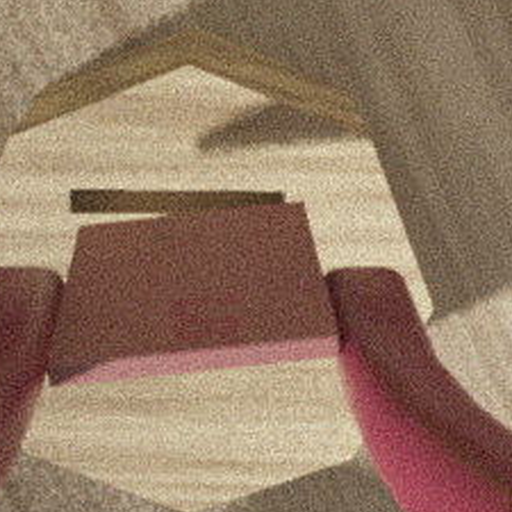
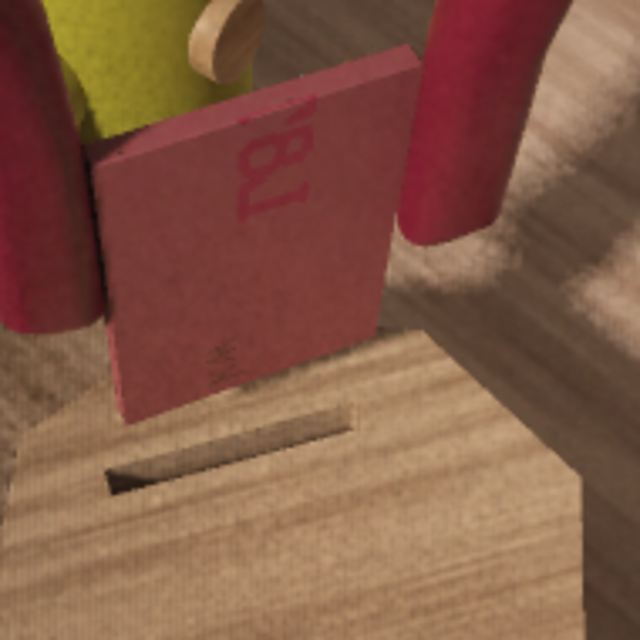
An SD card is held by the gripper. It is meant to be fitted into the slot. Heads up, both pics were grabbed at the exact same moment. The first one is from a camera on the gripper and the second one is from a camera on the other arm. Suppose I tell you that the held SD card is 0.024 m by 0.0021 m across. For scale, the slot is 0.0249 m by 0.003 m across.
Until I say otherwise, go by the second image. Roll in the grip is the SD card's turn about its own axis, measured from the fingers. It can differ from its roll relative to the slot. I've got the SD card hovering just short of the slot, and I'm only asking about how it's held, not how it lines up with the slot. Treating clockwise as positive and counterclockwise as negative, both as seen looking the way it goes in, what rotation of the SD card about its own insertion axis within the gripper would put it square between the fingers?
6.8°
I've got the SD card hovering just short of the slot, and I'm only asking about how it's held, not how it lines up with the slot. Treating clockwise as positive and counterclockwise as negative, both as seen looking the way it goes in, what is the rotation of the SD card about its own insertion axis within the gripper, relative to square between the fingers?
-6.8°
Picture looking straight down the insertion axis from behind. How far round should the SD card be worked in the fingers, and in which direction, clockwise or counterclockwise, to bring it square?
6.8° clockwise
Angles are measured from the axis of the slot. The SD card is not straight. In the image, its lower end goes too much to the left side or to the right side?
left
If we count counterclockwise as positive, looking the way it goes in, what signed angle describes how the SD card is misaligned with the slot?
6.8°
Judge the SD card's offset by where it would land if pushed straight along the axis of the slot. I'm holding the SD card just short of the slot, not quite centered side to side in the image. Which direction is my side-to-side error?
Rightward.
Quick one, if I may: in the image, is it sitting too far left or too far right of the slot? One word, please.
right
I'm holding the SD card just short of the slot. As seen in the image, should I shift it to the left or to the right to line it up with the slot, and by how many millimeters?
To the left, 1.5 mm
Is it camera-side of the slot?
No.
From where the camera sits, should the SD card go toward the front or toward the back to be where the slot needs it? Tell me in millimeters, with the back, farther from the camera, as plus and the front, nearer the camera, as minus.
-1.7 mm
